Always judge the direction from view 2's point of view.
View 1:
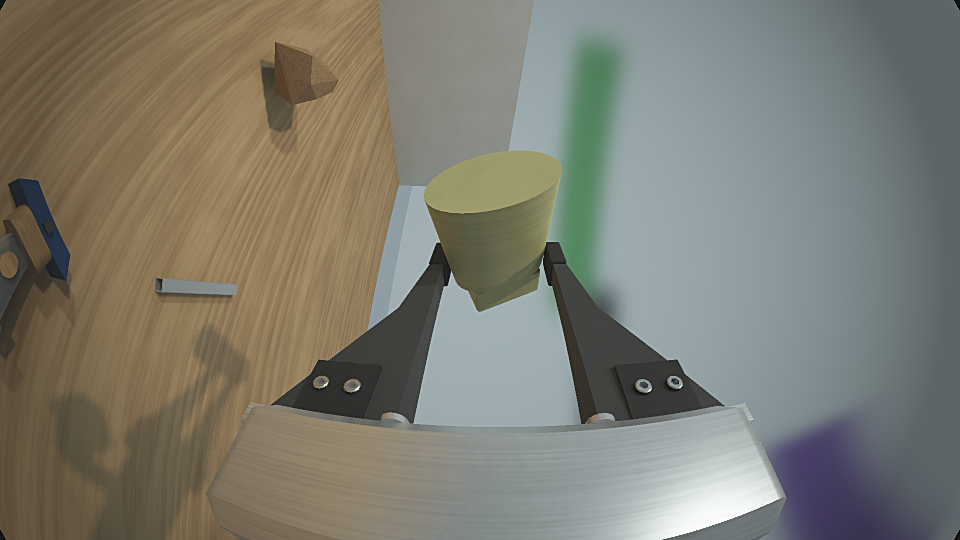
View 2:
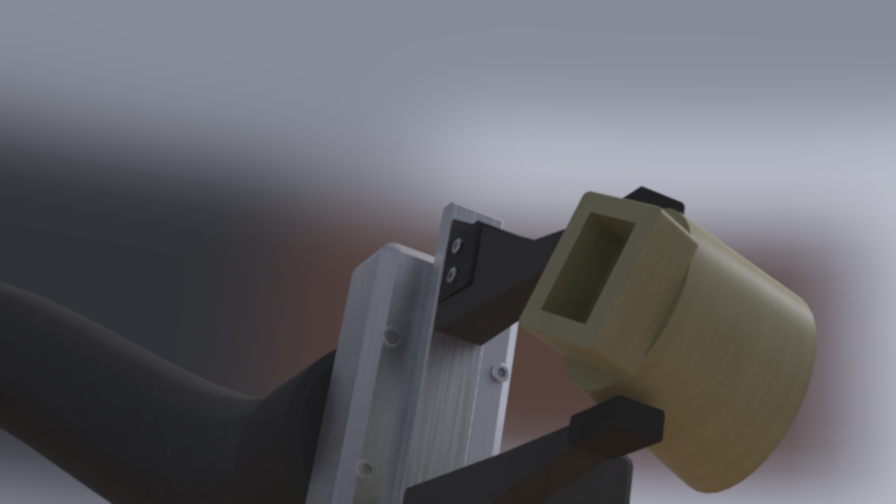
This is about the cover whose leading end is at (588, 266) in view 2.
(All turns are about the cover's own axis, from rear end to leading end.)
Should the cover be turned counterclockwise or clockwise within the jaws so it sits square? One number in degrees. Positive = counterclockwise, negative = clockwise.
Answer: 23
